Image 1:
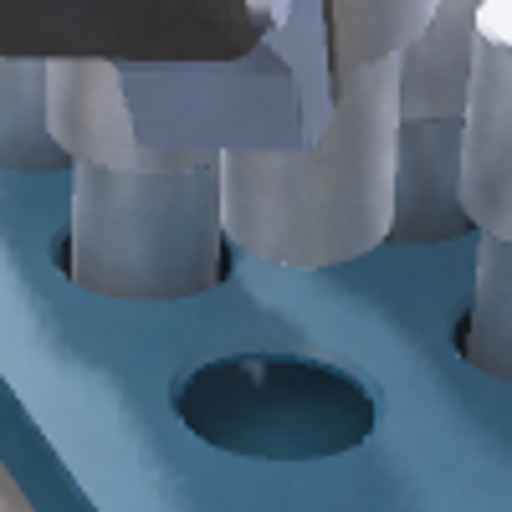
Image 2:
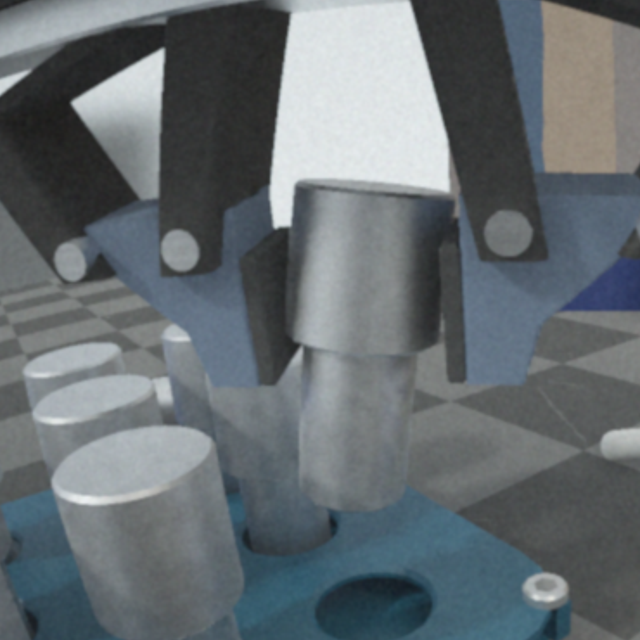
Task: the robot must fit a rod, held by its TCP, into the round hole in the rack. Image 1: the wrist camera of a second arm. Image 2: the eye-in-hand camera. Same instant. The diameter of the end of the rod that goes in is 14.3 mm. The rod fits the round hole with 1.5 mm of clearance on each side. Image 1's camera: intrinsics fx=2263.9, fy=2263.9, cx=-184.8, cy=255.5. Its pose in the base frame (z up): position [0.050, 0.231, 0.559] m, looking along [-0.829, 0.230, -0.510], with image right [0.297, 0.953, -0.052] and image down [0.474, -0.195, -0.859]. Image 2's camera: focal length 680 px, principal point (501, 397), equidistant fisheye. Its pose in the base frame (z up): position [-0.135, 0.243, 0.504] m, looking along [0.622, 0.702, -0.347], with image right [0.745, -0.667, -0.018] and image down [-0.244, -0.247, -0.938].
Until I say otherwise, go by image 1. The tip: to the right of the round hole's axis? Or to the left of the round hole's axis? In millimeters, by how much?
1.5 mm right

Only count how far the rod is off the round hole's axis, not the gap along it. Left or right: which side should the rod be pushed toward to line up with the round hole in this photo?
left

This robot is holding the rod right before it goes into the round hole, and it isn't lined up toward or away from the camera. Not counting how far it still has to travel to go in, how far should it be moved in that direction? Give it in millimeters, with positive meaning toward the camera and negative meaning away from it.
+0.8 mm

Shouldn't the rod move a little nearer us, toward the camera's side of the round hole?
Yes

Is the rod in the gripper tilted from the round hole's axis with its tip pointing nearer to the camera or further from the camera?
Further

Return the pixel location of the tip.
(305, 220)

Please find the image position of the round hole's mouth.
(276, 397)

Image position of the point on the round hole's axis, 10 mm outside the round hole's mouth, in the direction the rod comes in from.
(282, 301)

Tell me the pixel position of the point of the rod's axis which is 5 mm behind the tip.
(306, 173)

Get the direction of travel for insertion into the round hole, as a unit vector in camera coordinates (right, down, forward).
[0.05, 0.86, 0.51]

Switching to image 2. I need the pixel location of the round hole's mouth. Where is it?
(372, 601)

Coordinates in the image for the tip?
(351, 489)

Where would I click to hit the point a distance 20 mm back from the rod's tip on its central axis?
(360, 346)

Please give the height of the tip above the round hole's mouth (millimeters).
17.6

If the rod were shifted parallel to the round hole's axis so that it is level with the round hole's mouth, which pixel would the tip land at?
(366, 595)

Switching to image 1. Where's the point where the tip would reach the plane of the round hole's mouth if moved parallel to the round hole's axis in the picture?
(293, 393)
